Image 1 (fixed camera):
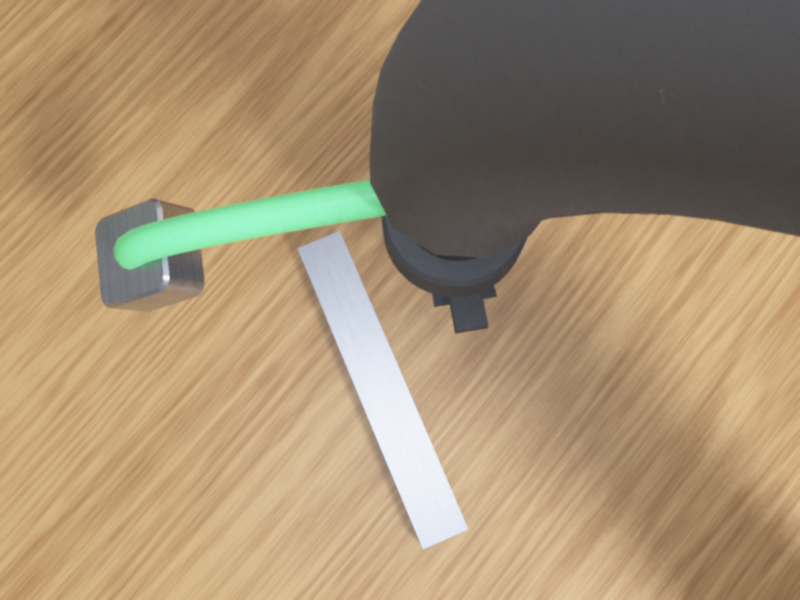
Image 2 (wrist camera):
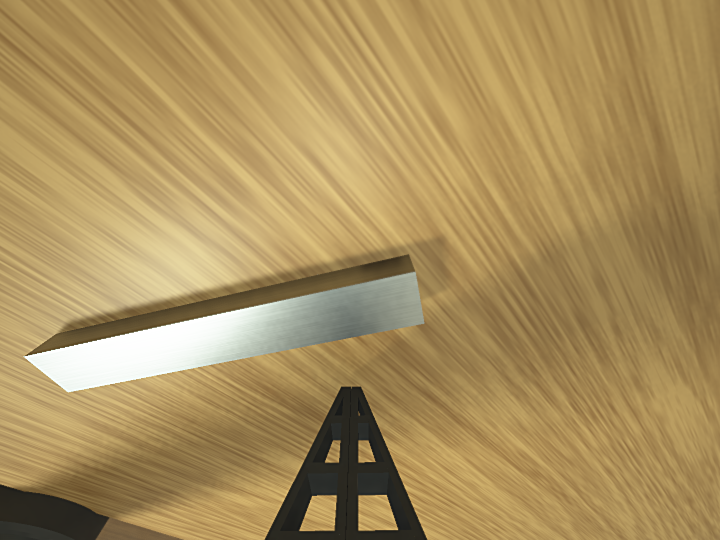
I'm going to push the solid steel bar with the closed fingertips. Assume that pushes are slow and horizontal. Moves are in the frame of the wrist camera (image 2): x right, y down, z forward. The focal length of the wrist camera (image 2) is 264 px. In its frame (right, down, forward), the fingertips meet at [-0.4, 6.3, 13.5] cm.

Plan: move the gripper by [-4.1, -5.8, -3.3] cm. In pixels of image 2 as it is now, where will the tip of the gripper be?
[241, 280]

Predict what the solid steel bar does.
It slides, and turns counterclockwise by about 25° (seen from above).
